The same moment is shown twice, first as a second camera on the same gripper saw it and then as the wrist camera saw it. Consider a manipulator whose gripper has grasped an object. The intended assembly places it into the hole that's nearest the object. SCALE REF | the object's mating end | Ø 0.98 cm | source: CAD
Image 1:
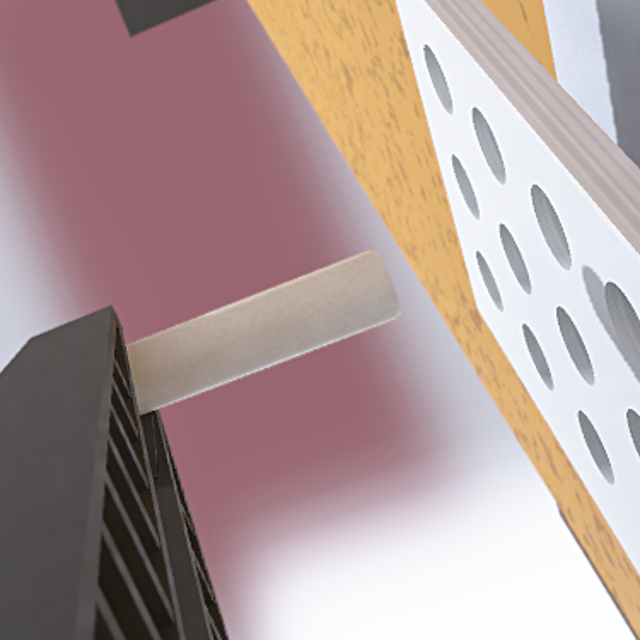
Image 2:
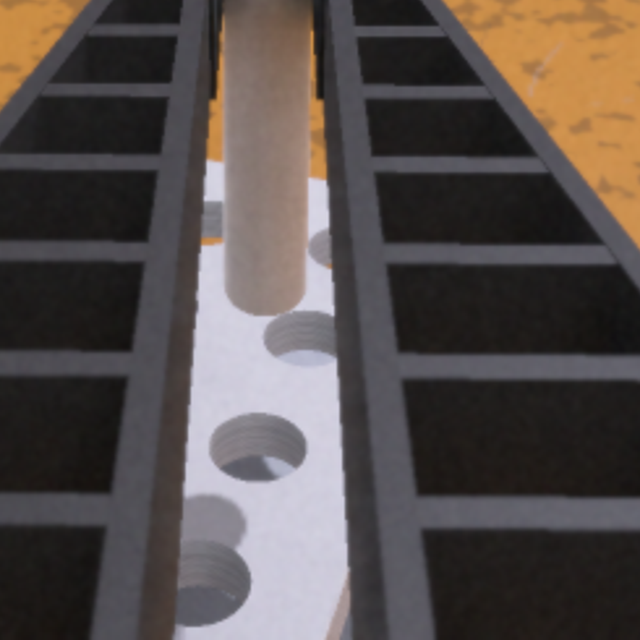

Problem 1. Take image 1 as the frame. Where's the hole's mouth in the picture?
x=550, y=227
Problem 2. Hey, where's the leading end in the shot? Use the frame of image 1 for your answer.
x=388, y=282
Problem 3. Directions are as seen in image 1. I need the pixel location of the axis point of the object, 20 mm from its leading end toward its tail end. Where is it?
x=247, y=336
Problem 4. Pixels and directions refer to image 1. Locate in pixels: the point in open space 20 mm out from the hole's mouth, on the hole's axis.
x=403, y=284
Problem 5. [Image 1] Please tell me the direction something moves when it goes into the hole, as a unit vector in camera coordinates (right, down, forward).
[0.92, -0.36, -0.16]
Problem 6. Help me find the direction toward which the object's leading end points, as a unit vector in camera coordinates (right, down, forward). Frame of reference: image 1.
[0.92, -0.36, -0.16]
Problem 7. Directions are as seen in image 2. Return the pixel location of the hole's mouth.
x=257, y=446
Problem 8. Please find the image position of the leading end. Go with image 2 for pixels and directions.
x=265, y=293
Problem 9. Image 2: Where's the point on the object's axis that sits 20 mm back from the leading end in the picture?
x=266, y=143
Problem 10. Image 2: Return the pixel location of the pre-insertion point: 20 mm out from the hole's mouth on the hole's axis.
x=258, y=308
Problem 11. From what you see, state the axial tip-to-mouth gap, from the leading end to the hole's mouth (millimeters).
21.6 mm
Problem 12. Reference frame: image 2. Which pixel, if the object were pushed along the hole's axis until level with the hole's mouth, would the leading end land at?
x=264, y=443
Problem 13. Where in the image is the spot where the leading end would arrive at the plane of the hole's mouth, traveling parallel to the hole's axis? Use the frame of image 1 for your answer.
x=547, y=220
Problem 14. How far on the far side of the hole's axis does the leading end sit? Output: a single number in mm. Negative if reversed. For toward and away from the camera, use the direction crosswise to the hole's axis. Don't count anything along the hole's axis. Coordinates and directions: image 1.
+0.2
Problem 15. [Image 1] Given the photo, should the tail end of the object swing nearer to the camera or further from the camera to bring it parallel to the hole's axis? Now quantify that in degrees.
0°
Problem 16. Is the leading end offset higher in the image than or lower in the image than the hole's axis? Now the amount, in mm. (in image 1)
higher, 0.9 mm
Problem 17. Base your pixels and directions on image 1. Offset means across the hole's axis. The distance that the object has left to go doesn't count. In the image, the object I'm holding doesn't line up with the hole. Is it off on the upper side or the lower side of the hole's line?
upper
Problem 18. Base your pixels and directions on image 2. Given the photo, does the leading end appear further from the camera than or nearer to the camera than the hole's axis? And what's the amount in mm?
further, 0.6 mm
